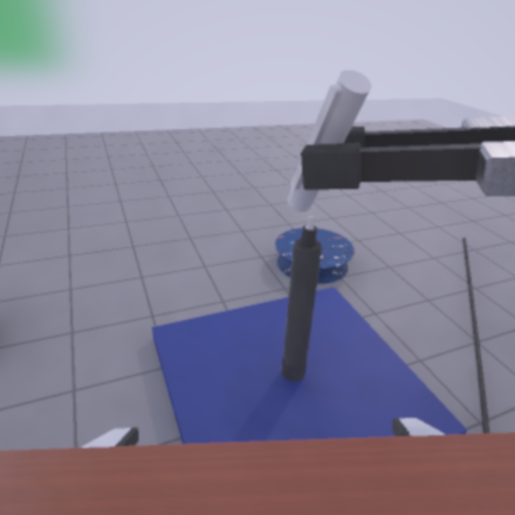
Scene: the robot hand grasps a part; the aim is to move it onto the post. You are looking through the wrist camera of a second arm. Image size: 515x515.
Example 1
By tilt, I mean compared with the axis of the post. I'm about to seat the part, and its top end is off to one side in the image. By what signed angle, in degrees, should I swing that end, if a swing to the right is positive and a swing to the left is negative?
-13°

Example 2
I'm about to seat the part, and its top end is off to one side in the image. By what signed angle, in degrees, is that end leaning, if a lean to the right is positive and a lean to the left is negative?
13°

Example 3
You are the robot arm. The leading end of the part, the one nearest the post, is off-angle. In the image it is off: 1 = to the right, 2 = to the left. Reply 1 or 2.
2

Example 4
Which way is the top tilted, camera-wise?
Toward the camera.

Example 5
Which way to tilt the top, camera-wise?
Away from the camera.

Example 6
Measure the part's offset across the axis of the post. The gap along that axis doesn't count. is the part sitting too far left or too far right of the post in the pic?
too far left

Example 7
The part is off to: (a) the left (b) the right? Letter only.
a

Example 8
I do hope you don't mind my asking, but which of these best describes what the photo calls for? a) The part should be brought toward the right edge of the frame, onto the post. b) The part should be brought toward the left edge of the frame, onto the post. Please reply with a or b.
a

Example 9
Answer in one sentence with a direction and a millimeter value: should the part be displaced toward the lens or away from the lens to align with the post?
It should be displaced 1.9 mm toward the lens.

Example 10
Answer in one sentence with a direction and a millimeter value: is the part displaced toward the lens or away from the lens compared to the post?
It is displaced 1.9 mm away from the lens.

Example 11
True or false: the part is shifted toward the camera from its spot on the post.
False
